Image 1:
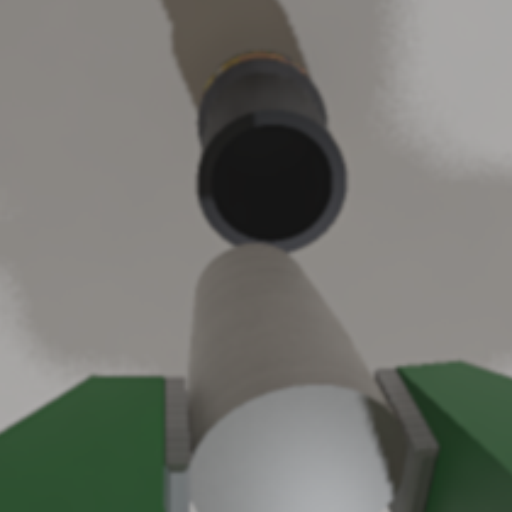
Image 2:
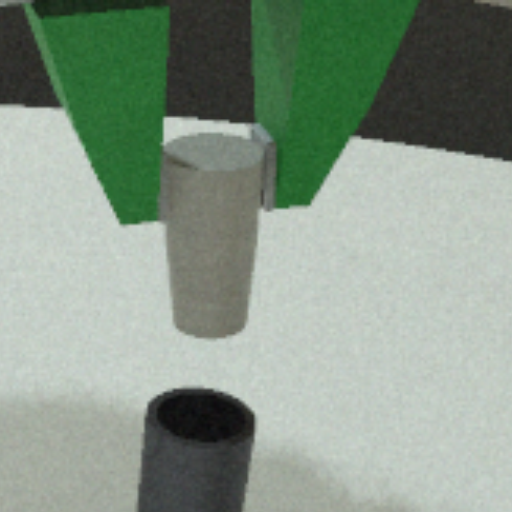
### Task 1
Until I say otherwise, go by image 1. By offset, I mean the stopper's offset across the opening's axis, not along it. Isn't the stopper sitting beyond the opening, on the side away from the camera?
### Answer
Yes

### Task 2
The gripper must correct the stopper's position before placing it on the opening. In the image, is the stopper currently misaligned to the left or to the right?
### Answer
To the left

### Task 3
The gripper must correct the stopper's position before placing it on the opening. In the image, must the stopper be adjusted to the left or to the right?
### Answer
To the right

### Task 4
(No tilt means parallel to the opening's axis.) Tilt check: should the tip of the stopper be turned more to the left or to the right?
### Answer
right

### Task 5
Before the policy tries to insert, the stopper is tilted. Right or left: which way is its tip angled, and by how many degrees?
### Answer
Left, 6 degrees
